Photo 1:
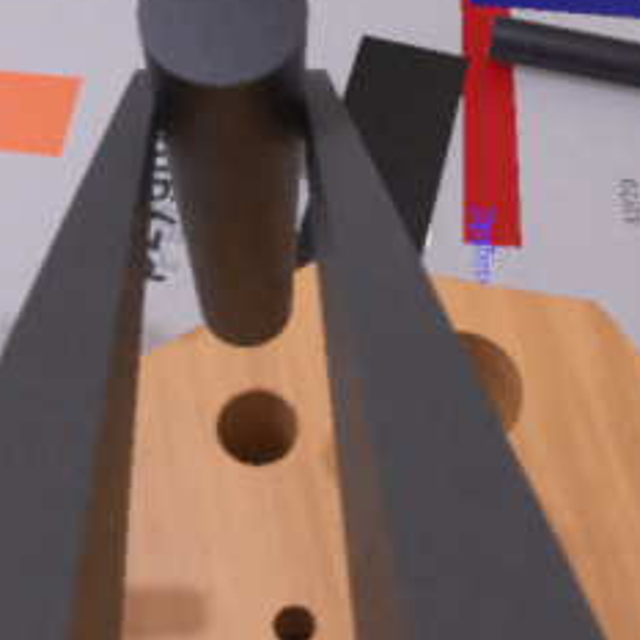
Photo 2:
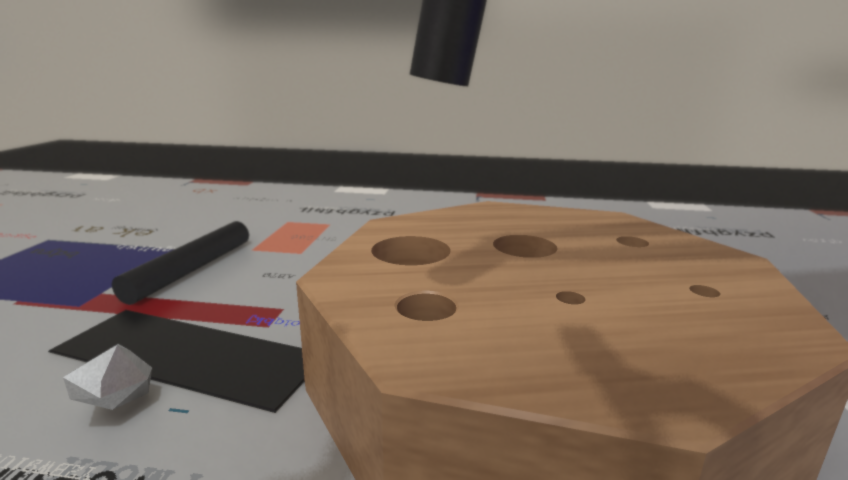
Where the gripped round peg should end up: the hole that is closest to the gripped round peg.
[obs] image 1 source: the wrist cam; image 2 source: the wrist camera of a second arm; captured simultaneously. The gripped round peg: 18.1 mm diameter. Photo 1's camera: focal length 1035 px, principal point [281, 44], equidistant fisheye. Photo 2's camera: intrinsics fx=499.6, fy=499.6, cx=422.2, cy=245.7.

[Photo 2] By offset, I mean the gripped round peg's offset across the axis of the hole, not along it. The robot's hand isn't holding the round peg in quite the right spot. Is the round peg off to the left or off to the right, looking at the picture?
It's off to the right.

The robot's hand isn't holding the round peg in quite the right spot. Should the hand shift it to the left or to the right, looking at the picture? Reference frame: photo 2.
It should shift it to the left.

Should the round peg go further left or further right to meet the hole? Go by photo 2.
left

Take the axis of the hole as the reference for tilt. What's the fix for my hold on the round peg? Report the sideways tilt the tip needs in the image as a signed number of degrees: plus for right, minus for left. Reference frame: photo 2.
10.3°

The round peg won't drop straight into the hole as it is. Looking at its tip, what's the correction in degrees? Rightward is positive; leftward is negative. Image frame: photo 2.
+10.3°
